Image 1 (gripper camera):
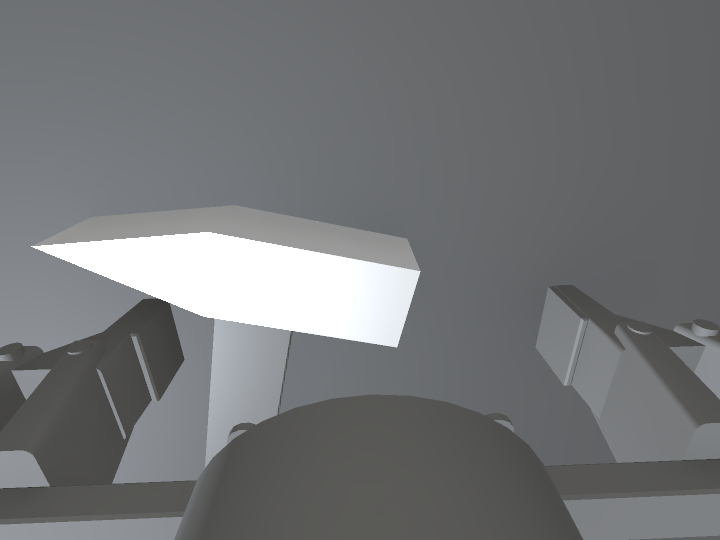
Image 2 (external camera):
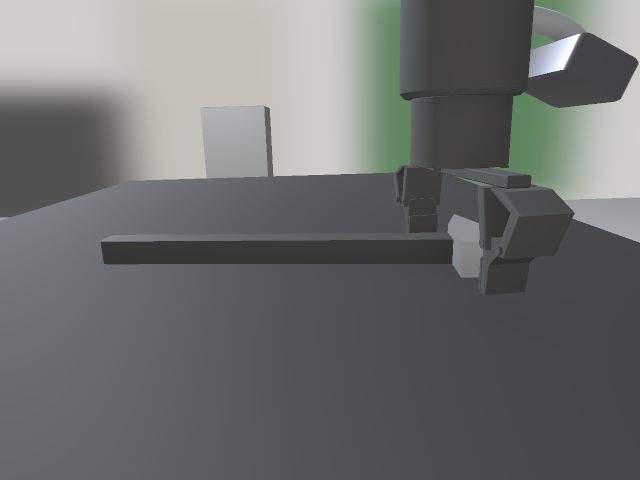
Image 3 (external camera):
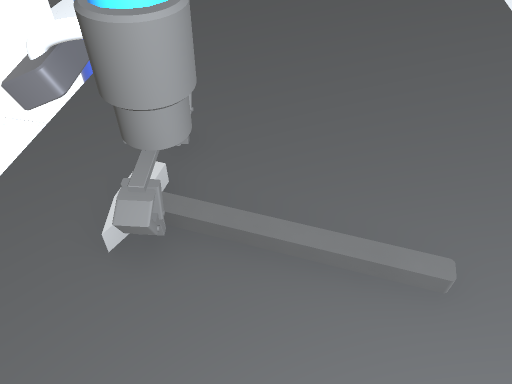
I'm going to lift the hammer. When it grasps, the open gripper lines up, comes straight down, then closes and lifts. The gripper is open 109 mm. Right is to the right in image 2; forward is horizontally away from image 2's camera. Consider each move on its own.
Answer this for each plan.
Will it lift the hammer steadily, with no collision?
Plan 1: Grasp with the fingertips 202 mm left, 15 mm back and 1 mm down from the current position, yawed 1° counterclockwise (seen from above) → No
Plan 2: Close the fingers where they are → Yes
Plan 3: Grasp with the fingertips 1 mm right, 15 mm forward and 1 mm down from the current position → Yes
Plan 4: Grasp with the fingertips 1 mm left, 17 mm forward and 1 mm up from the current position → Yes
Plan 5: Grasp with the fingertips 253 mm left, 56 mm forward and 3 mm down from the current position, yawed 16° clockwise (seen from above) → No
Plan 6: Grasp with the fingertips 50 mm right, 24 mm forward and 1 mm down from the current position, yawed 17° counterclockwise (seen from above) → No
